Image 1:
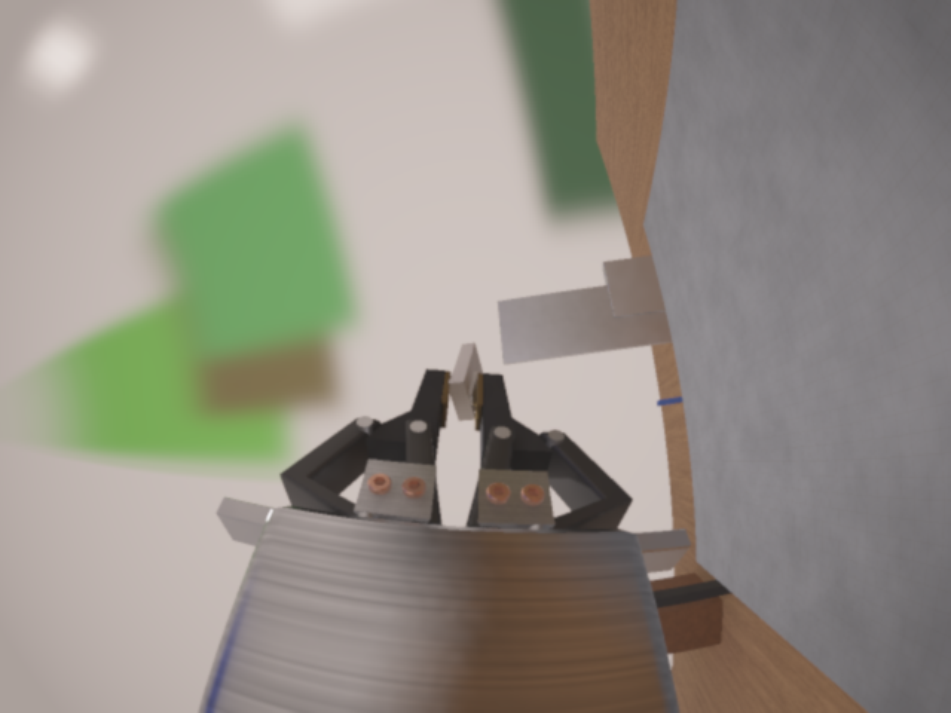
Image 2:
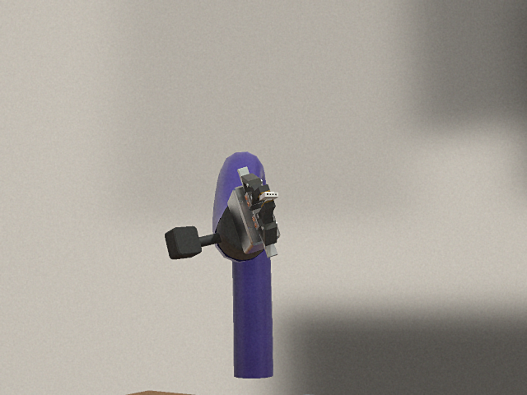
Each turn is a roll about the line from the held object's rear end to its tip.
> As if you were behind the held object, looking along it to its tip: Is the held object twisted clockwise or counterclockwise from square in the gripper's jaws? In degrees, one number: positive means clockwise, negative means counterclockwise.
-18
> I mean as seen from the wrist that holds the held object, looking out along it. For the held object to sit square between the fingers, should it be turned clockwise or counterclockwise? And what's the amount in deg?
Clockwise, 18 degrees
